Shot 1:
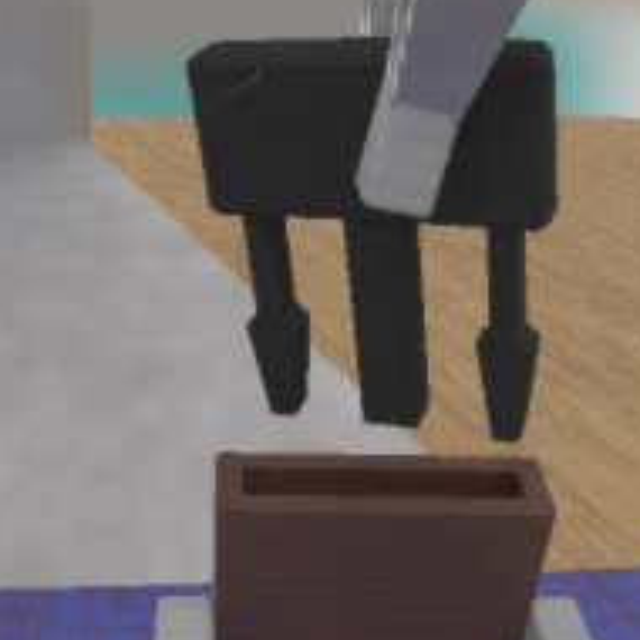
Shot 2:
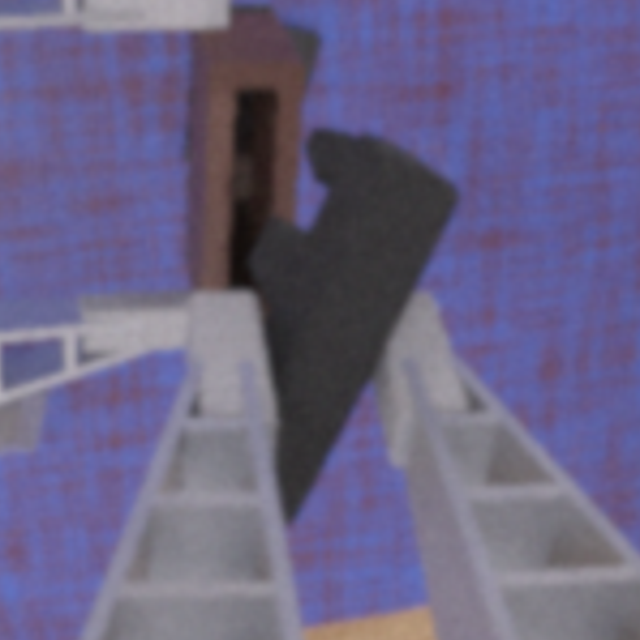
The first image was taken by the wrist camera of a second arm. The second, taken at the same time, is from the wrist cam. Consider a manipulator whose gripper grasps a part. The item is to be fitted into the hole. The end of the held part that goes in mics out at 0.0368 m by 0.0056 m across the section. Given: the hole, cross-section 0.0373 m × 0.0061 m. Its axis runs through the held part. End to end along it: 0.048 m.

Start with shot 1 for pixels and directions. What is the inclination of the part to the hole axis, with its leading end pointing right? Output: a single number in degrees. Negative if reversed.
9.4
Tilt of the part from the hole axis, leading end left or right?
right
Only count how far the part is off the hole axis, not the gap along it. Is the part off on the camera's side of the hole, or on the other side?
the other side
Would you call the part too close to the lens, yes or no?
No
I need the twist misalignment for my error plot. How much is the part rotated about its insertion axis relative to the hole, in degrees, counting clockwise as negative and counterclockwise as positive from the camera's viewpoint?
-24.0°
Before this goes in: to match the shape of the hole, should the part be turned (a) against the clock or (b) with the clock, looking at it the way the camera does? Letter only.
a
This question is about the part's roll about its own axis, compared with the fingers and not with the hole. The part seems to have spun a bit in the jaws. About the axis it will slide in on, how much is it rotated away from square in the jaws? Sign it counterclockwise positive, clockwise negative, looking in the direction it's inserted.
-24.0°
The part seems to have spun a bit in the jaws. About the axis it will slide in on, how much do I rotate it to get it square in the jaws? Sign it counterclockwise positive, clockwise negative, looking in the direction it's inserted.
24.0°
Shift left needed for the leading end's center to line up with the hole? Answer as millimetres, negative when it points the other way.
0.3
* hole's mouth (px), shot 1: (385, 482)
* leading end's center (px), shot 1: (396, 416)
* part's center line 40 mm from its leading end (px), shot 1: (370, 115)
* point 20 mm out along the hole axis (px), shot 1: (402, 348)
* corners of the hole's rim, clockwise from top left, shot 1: (241, 466), (517, 471), (527, 498), (242, 494)
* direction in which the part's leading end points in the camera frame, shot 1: [0.15, 0.79, 0.59]
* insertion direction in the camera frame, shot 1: [-0.01, 0.80, 0.60]
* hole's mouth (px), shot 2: (251, 215)
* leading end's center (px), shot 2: (278, 245)
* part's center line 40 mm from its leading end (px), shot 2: (328, 330)
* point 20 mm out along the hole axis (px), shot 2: (267, 273)
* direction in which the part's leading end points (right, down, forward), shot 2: [-0.02, -0.19, 0.98]
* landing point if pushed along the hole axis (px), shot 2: (271, 222)
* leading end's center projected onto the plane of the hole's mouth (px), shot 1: (389, 470)
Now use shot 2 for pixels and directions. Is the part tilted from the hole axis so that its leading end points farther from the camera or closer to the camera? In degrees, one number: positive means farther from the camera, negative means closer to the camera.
8.9
